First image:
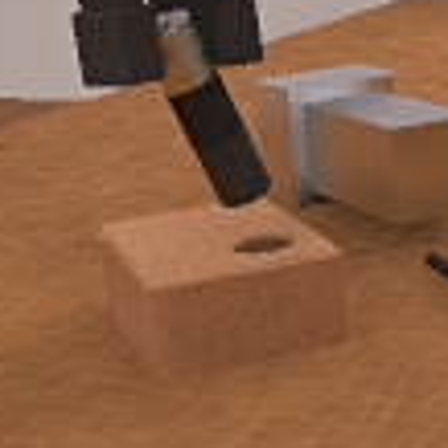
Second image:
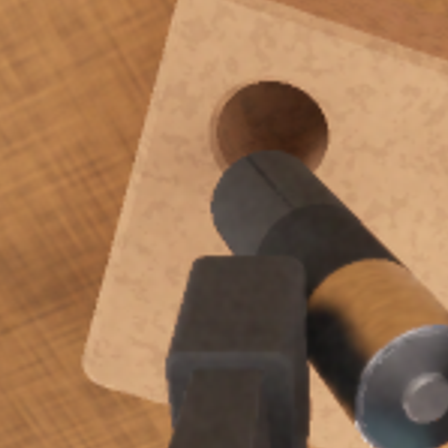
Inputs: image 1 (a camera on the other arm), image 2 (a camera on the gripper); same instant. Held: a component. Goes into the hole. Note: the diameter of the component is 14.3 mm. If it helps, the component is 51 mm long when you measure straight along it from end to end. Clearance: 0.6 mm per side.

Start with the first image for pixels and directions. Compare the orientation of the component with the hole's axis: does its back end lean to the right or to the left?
left

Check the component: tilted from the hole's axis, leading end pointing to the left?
no

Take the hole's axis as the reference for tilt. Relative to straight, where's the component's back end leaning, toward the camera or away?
It's leaning toward the camera.

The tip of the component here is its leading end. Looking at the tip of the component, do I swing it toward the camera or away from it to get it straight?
Toward

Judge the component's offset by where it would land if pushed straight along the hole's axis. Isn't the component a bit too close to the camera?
No

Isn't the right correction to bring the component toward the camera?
Yes
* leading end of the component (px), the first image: x=246, y=192
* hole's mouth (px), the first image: x=260, y=243
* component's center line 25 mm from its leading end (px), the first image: x=205, y=111
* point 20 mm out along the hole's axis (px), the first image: x=253, y=169
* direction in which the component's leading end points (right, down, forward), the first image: [0.36, 0.78, 0.52]
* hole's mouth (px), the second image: x=272, y=137
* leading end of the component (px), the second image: x=264, y=201
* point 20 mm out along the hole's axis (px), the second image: x=257, y=194
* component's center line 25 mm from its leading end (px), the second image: x=332, y=283
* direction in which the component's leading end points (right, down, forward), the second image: [-0.39, -0.43, 0.81]
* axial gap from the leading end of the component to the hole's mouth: 13 mm
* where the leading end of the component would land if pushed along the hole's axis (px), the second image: x=273, y=164
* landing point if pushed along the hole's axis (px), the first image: x=251, y=241

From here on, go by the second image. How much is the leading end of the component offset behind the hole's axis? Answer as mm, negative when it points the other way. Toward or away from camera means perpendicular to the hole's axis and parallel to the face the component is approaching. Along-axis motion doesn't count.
4

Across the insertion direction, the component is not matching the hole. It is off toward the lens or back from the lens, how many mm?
Back from the lens, 4 mm.
